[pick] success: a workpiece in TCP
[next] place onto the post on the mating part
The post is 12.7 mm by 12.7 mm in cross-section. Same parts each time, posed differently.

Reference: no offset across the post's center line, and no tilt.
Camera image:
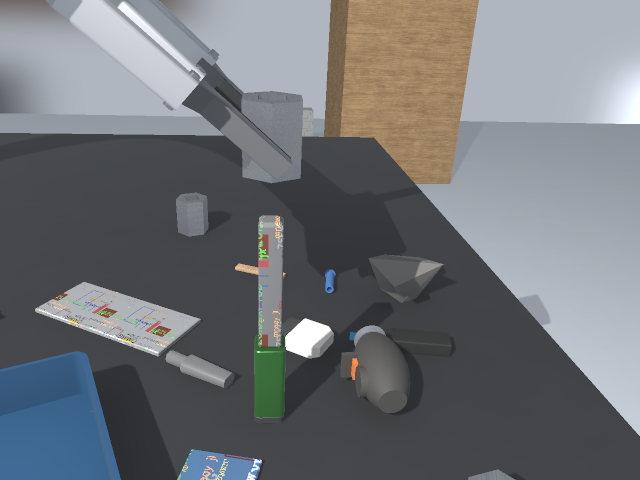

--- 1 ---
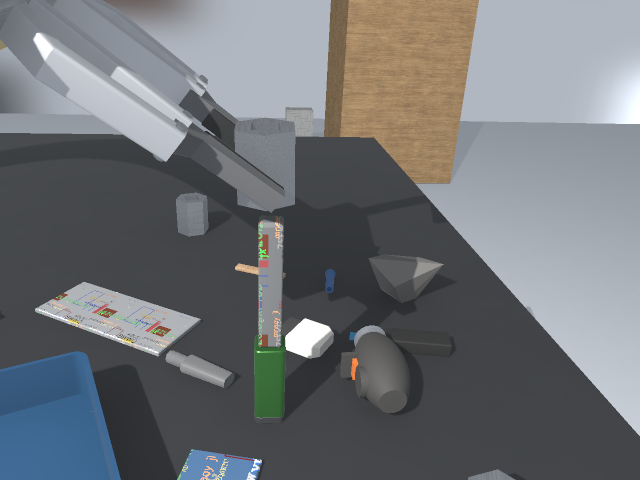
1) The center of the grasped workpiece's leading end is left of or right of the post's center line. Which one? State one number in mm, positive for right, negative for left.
-2
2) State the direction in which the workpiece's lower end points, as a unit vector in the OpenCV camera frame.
[-0.03, 0.89, 0.45]

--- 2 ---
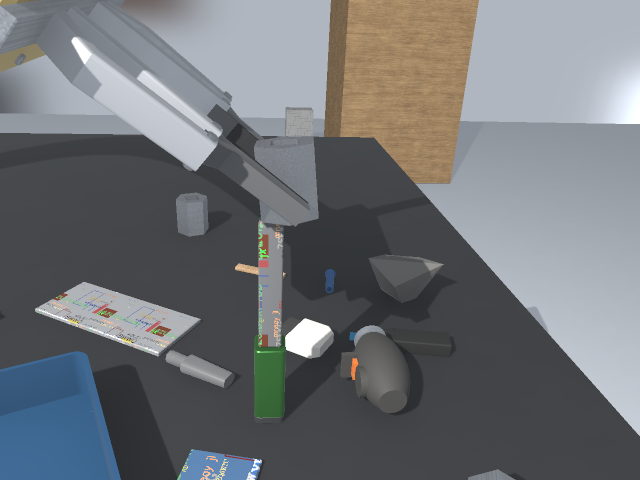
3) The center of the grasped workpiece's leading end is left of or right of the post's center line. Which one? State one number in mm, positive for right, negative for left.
10
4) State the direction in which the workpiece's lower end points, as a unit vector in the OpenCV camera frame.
[0.06, 0.93, 0.36]

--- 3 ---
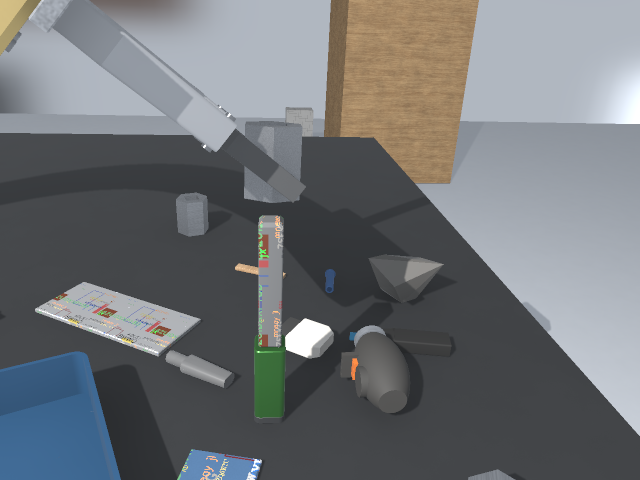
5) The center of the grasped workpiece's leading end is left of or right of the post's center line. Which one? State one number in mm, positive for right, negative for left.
0
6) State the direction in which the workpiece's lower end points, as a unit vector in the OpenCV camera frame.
[-0.06, 0.95, 0.30]

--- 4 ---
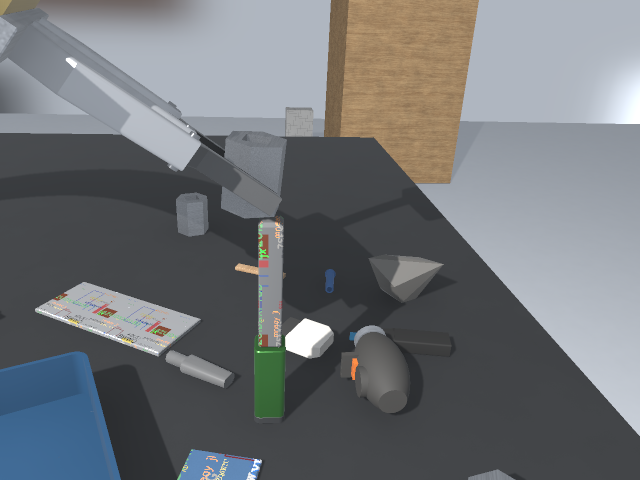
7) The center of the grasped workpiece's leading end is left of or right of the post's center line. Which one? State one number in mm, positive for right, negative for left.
-11
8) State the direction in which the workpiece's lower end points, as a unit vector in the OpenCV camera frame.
[-0.14, 0.90, 0.42]

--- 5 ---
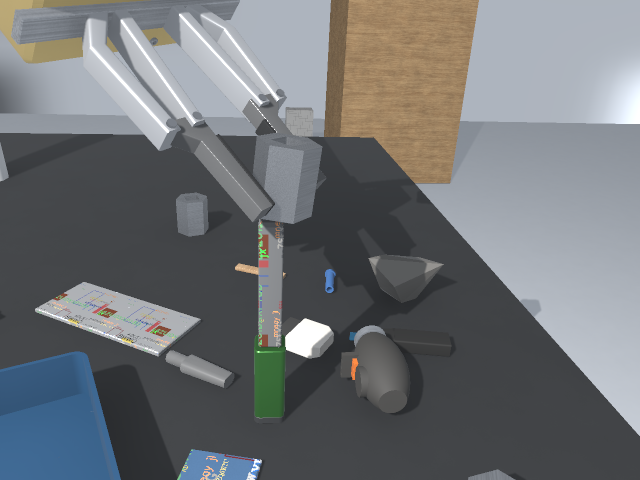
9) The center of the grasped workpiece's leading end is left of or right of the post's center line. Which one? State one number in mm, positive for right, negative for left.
4
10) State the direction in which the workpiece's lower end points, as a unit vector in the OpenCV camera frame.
[-0.15, 0.91, 0.40]

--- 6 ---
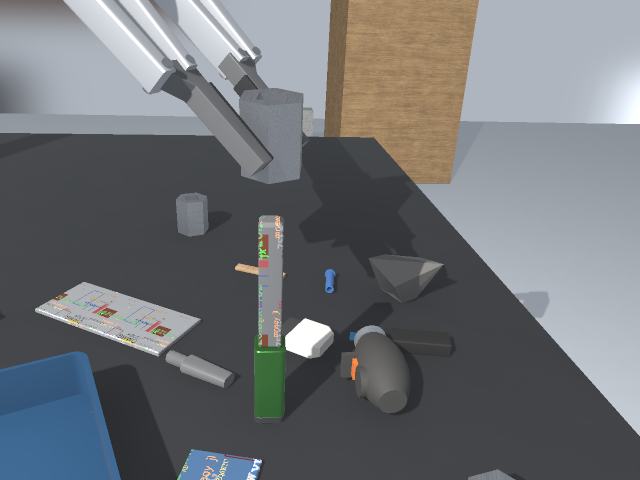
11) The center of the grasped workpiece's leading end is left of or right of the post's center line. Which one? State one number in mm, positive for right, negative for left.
0
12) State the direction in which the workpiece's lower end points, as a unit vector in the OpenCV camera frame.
[-0.05, 0.87, 0.49]

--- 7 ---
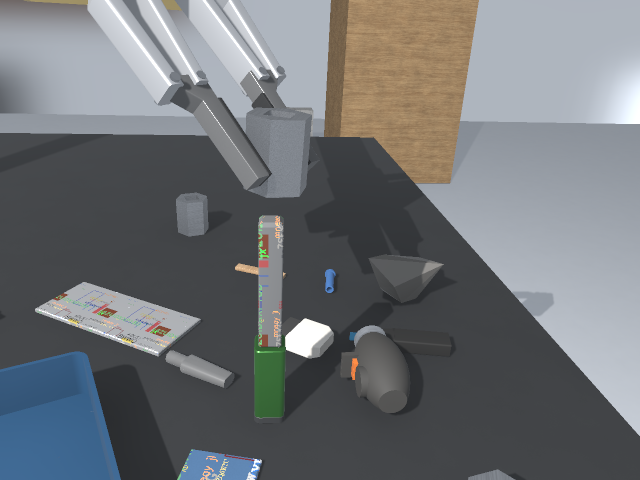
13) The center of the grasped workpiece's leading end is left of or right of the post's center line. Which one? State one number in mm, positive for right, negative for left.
2
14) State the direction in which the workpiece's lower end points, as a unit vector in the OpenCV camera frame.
[-0.09, 0.91, 0.40]
